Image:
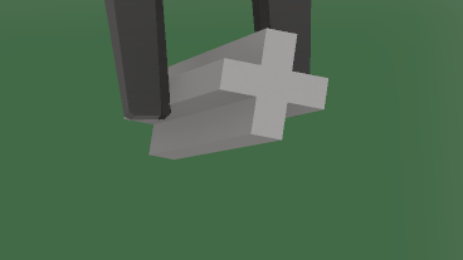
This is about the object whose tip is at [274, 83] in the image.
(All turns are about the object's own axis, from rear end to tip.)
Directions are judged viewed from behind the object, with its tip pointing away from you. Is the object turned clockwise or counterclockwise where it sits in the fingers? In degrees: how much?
12° counterclockwise
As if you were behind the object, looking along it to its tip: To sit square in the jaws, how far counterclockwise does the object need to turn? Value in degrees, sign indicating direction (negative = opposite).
-12
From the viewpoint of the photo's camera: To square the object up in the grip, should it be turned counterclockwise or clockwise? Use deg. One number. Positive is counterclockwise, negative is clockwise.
12
